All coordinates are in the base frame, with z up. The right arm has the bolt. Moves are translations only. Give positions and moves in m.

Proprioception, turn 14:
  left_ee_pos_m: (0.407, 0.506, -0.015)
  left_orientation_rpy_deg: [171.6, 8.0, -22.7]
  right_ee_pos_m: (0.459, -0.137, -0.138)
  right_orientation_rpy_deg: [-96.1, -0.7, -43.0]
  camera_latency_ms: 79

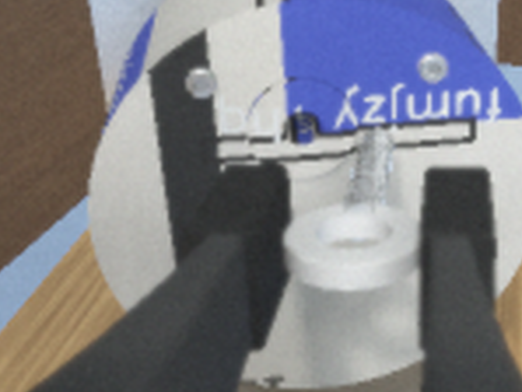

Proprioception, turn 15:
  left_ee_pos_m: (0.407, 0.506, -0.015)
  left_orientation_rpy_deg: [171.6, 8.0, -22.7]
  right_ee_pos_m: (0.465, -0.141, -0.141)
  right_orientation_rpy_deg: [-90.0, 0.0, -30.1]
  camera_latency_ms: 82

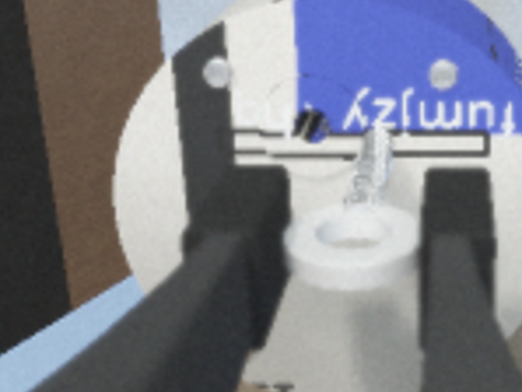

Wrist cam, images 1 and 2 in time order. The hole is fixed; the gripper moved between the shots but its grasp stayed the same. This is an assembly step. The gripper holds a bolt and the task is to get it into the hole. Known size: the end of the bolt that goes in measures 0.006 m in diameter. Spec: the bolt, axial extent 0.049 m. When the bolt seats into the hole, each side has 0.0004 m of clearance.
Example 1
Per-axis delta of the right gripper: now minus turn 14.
(0.006, -0.004, -0.003)
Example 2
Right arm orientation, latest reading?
[-90.0, 0.0, -30.1]
